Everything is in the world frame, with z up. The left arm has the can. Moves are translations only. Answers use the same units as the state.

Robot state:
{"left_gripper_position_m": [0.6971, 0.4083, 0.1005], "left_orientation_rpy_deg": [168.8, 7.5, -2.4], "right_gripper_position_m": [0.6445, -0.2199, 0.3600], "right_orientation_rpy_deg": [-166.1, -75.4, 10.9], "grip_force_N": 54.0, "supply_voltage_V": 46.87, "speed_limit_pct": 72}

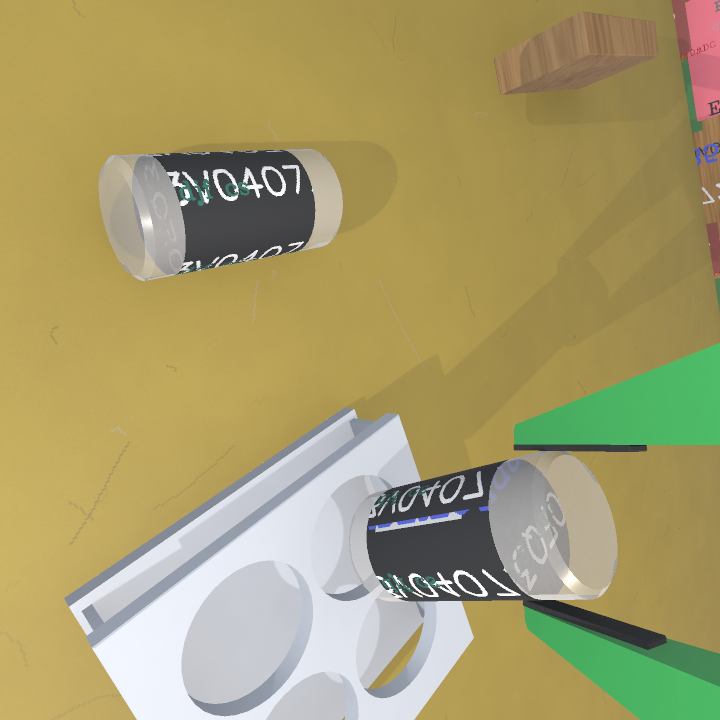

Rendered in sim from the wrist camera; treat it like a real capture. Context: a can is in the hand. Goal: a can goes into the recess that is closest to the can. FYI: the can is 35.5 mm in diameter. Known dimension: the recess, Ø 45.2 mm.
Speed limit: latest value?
72%
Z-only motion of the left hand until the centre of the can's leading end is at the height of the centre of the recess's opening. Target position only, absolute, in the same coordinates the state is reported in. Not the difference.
[0.6971, 0.4083, 0.0864]
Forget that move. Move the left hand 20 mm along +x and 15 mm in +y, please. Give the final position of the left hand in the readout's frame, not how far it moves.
[0.7171, 0.4233, 0.1005]
